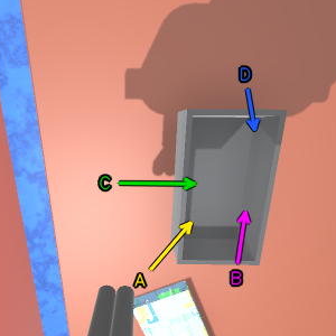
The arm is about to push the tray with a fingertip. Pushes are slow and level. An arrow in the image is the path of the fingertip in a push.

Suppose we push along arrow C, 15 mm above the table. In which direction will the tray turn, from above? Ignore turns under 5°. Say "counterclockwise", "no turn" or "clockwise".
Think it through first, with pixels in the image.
The push goes from [120, 183] to [194, 183].
In the image, it goes mostly right.
The center of mass is at [216, 186].
The push's line passes through the center of mass.
Pushing right, through the center of mass, slides it with almost no turn.
Answer: no turn
